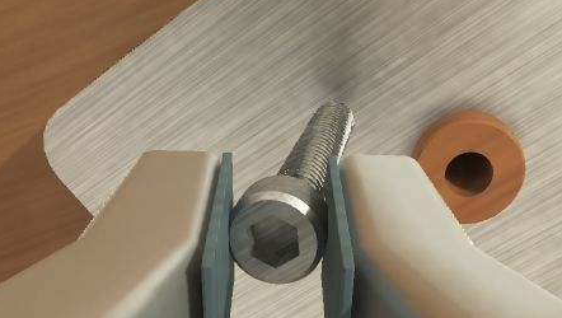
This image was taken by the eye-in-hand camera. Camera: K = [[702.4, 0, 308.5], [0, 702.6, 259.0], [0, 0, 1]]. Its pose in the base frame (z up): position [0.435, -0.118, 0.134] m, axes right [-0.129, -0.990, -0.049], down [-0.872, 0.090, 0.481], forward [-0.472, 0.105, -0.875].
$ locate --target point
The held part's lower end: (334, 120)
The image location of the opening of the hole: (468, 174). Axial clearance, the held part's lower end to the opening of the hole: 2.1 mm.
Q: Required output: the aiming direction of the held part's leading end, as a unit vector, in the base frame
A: [-0.06, -0.11, -0.99]
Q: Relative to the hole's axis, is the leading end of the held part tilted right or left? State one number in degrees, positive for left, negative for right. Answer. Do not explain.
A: -6
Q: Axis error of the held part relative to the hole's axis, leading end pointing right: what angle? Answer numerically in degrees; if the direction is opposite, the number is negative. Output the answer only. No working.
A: +6
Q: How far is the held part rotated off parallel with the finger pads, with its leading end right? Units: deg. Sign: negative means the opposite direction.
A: +11
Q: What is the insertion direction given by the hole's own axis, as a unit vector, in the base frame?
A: [0.00, 0.00, -1.00]
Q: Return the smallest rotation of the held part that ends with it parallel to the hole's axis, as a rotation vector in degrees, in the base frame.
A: [6, -3, 0]
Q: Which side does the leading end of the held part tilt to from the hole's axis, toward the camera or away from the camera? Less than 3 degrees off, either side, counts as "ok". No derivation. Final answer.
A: Away
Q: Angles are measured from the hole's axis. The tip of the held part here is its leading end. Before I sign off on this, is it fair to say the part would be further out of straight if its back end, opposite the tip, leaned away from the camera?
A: No
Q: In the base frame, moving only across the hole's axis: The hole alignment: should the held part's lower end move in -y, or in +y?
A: -y
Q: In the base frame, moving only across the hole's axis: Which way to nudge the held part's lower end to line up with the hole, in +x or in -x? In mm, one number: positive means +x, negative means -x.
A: -11
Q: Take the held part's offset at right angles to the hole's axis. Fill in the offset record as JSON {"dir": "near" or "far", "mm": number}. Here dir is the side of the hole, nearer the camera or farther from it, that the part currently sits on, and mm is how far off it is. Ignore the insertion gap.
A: {"dir": "near", "mm": 14}
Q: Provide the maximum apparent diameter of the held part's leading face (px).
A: 40 px
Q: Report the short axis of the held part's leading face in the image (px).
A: 39 px
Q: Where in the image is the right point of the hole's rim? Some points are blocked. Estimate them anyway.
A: (493, 169)
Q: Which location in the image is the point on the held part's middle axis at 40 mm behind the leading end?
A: (278, 231)
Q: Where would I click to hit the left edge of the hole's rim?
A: (444, 179)
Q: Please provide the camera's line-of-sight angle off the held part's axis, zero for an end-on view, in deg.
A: 17 degrees
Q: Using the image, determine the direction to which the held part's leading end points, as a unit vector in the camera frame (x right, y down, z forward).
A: [0.16, -0.43, 0.89]
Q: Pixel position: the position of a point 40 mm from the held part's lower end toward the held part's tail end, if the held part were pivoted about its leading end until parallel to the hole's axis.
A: (327, 252)
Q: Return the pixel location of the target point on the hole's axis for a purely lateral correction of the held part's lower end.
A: (471, 180)
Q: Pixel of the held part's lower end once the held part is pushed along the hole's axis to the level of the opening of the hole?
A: (334, 115)
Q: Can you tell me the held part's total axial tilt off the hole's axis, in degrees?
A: 7 degrees
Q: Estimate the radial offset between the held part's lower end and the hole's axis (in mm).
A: 22 mm
